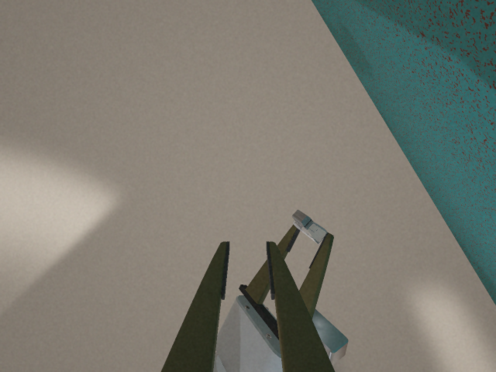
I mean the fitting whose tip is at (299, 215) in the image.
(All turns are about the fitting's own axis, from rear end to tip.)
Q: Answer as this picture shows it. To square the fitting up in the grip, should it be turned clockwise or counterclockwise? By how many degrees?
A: Counterclockwise, 6.7°
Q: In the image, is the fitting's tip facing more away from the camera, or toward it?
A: Toward
